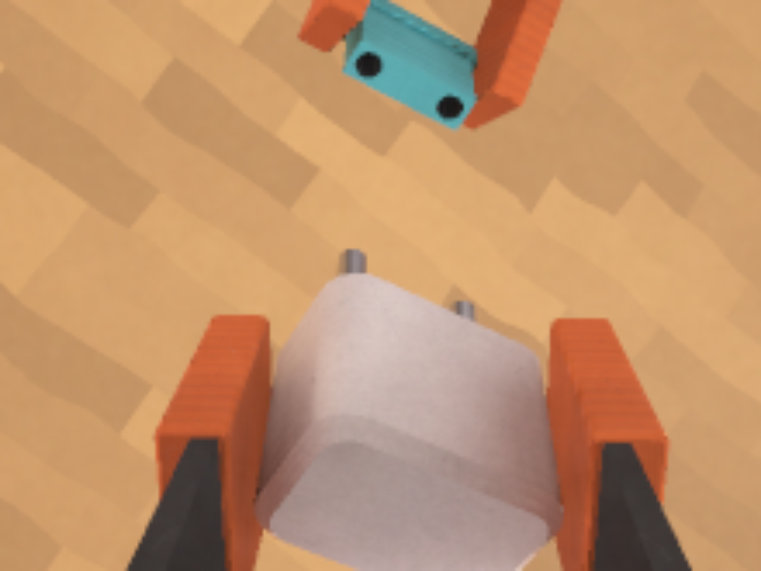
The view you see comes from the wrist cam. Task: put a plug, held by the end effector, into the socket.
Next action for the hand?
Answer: It's lined up and straight, so guide it straight in.
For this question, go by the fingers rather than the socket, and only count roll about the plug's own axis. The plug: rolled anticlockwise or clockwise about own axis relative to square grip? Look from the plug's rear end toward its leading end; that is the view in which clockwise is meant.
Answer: Clockwise
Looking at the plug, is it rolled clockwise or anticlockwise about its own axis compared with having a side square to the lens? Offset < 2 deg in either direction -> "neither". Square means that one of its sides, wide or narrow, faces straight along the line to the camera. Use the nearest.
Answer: Clockwise
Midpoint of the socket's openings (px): (409, 86)
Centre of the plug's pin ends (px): (408, 284)
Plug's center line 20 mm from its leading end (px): (408, 372)
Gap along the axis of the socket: 66.9 mm
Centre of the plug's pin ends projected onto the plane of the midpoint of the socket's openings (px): (407, 87)
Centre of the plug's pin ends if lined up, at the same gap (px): (410, 284)
